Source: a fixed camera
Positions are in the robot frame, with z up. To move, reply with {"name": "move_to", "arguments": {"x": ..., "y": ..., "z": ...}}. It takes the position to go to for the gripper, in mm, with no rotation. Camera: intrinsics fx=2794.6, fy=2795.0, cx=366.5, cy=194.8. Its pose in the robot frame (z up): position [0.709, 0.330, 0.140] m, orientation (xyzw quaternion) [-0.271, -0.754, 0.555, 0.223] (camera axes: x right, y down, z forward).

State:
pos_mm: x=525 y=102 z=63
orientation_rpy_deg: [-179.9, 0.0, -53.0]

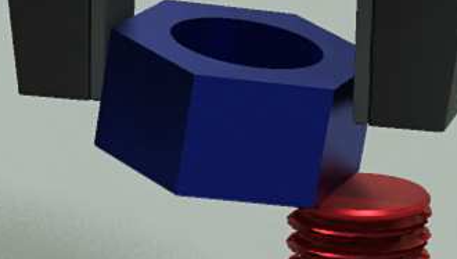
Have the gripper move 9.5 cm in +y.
{"name": "move_to", "arguments": {"x": 525, "y": 197, "z": 63}}
